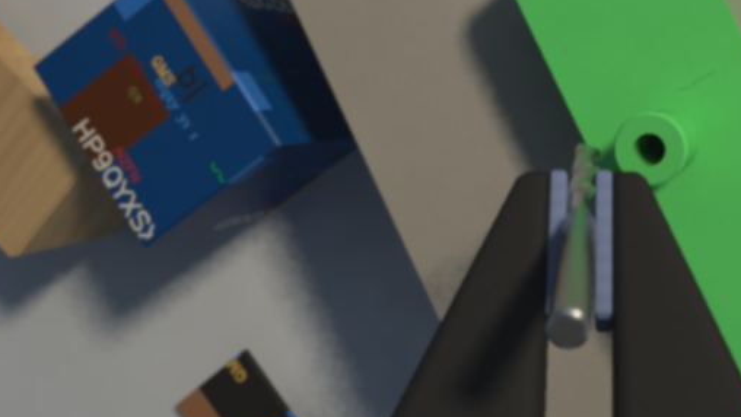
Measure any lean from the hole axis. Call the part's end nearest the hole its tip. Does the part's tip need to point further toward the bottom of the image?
Yes
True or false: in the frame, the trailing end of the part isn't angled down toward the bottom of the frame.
False
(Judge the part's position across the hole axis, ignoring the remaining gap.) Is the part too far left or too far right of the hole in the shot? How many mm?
Left, 8.8 mm
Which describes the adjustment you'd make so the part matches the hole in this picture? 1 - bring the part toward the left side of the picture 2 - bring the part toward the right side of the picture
2
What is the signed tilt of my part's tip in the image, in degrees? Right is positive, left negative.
-9.9°
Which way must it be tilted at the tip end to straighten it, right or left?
right
